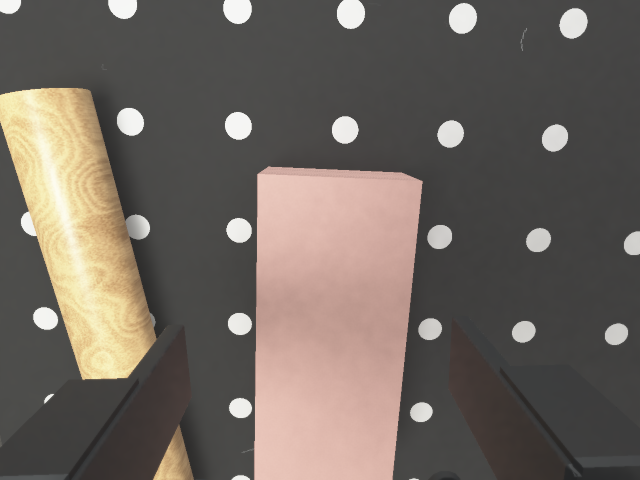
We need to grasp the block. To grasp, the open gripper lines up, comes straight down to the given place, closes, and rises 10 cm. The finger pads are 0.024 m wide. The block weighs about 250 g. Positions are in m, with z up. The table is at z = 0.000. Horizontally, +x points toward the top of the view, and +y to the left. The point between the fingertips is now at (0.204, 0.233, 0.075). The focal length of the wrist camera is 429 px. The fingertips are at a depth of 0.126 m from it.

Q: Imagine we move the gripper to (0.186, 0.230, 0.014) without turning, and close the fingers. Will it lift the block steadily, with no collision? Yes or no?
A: Yes

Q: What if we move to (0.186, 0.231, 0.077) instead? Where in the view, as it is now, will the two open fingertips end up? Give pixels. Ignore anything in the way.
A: (198, 414) and (452, 406)

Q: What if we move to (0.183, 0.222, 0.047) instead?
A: (245, 371) and (451, 365)

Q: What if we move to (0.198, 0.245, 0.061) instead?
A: (168, 353) and (400, 346)

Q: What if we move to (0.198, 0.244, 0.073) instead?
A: (156, 371) and (408, 363)
